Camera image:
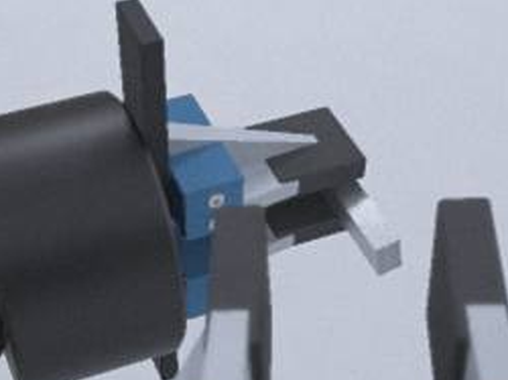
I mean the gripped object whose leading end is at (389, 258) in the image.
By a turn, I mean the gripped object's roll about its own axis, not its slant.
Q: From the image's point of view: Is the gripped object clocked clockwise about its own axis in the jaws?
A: No
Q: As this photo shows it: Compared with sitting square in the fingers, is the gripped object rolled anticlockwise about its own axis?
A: Yes
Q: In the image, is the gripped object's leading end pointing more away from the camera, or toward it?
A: Toward
